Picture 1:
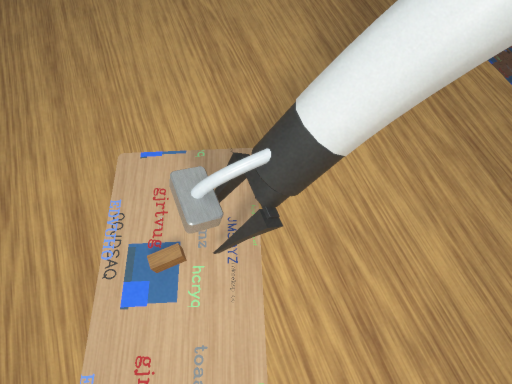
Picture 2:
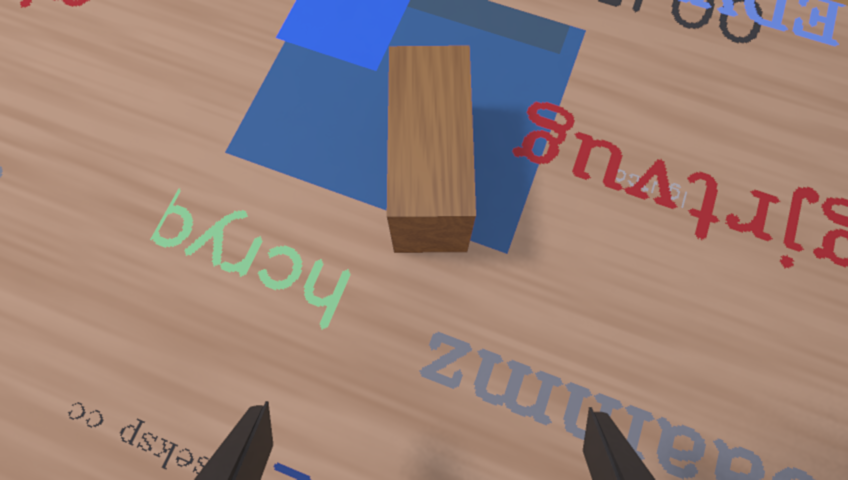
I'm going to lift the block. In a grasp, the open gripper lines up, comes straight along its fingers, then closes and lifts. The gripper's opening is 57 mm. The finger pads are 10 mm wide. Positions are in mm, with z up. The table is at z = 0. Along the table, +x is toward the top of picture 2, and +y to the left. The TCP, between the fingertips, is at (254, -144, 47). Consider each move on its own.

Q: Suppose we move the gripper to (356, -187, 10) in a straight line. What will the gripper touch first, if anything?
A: The block

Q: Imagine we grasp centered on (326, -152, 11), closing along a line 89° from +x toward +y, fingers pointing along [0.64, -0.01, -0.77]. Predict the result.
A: It's held firmly, and lifts cleanly.

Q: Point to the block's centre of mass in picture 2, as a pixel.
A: (430, 154)

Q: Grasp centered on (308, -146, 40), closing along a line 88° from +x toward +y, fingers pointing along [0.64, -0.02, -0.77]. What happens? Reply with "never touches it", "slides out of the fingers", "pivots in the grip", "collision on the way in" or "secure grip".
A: never touches it

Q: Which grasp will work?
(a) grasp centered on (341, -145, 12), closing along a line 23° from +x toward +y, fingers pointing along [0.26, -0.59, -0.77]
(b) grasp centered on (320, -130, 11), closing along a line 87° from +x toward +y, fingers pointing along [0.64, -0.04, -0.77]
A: (b)

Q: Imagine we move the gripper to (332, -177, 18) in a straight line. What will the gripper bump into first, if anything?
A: The block

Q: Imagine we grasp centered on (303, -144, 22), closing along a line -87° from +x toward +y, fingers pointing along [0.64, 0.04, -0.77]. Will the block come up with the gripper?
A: Yes

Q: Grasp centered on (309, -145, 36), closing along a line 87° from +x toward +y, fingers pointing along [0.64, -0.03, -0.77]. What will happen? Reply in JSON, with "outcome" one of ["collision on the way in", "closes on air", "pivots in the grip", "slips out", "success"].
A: {"outcome": "closes on air"}

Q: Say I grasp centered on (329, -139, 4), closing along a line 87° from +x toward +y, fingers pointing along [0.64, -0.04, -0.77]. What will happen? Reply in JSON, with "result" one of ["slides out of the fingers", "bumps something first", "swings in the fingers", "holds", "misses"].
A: {"result": "holds"}

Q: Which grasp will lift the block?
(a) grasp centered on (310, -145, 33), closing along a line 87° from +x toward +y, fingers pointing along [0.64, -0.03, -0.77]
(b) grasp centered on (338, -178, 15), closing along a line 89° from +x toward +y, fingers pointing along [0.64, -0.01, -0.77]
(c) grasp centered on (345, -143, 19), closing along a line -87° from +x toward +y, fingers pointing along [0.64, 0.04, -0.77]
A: (c)
